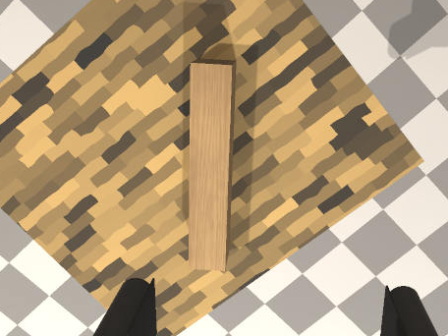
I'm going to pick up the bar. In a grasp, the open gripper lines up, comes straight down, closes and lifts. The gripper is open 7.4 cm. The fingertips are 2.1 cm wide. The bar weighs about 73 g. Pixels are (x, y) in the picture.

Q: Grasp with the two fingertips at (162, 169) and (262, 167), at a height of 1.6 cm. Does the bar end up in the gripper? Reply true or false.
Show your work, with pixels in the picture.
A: Way in: clear.
The fingers overlap it by 1.2 cm from their tips.
Width at the pads: 2.8 cm
Once gripped, the pads press on it head-on.
Weight: about 73 g
Center of mass: (211, 166), 0.1 cm horizontally from the middle of where it's gripped
The pads can hold that.
Answer: true
